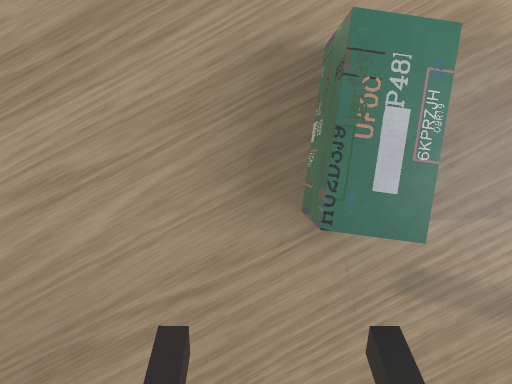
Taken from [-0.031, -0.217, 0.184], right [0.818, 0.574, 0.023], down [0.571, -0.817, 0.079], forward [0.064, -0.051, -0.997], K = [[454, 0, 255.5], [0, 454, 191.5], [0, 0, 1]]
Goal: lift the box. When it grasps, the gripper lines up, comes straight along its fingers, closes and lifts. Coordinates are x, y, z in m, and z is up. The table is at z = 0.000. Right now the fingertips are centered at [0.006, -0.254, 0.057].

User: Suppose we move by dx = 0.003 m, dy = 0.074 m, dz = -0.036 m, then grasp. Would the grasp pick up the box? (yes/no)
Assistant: no
